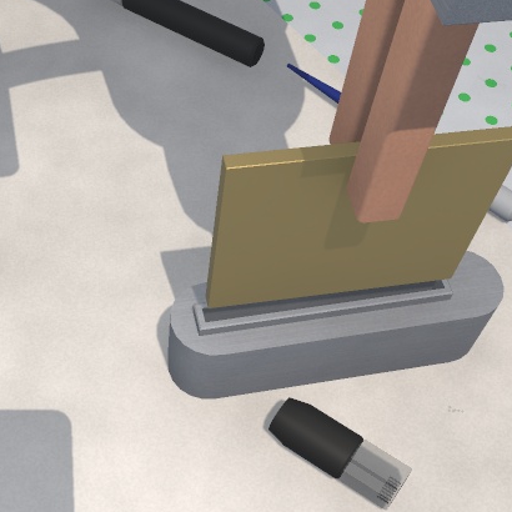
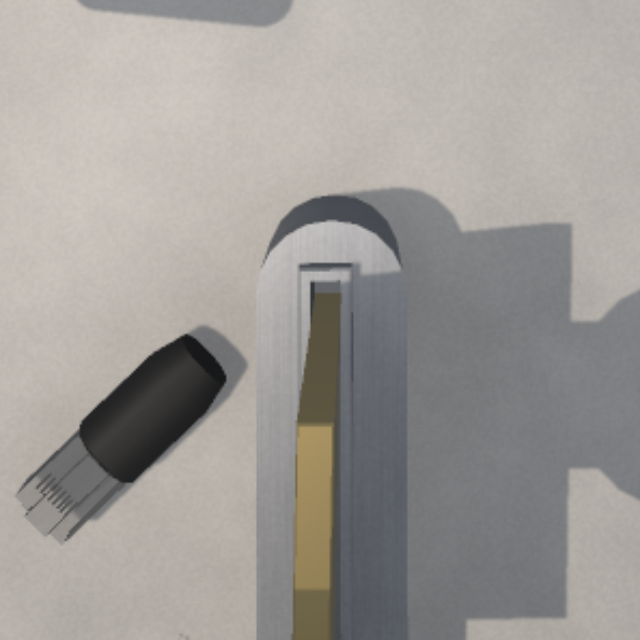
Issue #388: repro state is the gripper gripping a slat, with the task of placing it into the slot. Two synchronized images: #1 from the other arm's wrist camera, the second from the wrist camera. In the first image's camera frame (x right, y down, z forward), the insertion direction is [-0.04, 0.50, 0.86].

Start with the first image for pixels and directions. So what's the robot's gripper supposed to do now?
It's lined up and straight, so guide it straight in.
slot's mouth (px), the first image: (325, 298)
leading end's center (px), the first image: (329, 287)
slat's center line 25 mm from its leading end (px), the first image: (349, 228)
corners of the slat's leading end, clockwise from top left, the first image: (205, 296), (446, 267), (450, 279), (208, 308)
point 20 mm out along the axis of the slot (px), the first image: (340, 252)
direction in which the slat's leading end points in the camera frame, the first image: [-0.05, 0.50, 0.86]
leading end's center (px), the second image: (324, 518)
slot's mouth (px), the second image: (325, 501)
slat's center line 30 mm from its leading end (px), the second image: (317, 630)
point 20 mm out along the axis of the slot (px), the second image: (322, 566)
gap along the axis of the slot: 5.0 mm
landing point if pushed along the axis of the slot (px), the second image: (325, 503)
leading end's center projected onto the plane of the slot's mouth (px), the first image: (326, 298)
